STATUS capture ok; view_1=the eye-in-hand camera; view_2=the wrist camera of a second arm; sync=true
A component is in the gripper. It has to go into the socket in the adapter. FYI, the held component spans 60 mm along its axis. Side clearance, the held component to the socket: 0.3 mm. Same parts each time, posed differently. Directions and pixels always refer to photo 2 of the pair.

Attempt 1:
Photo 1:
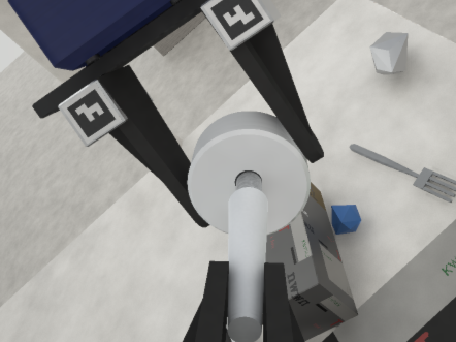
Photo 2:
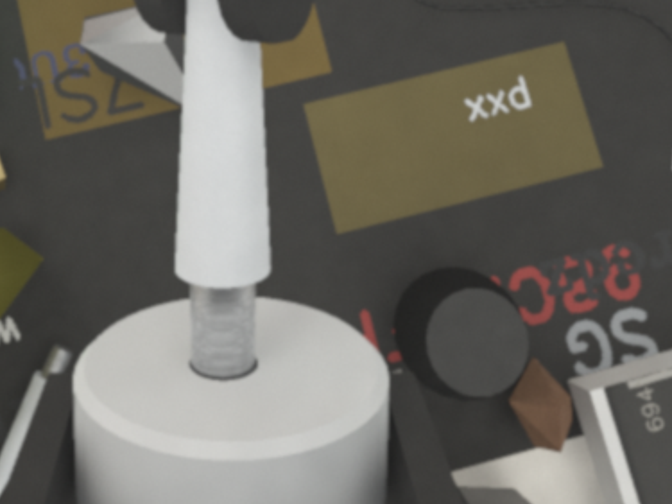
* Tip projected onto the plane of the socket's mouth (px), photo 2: [222, 362]

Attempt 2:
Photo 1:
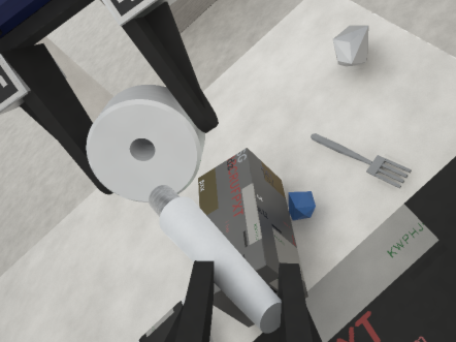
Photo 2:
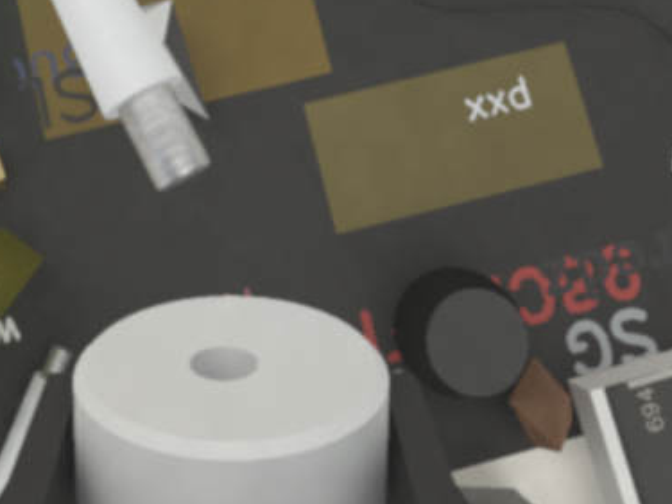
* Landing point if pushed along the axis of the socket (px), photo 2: [185, 328]

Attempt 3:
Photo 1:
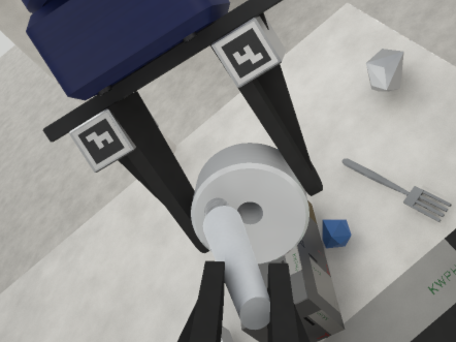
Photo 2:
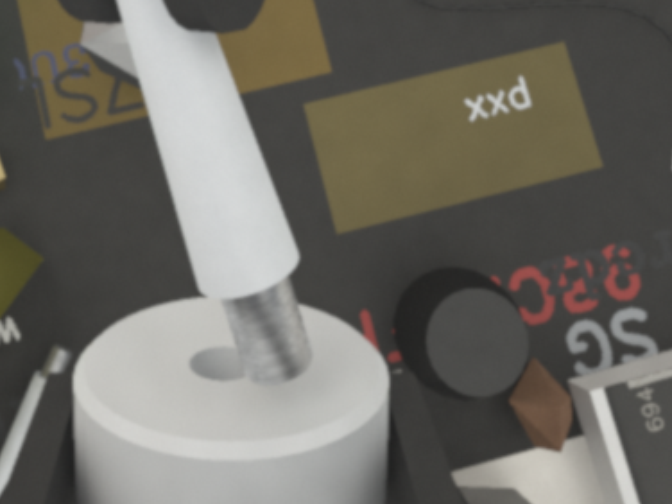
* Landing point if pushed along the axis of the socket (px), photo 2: [279, 403]

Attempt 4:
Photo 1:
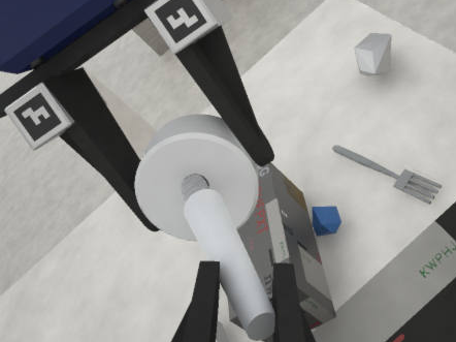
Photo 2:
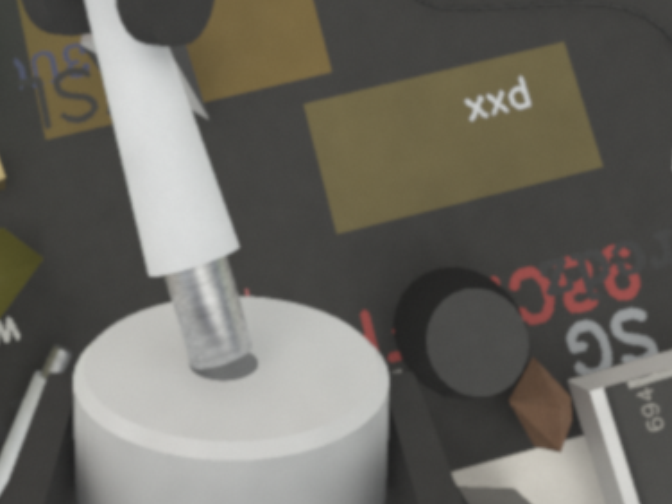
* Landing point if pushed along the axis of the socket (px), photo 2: [222, 368]
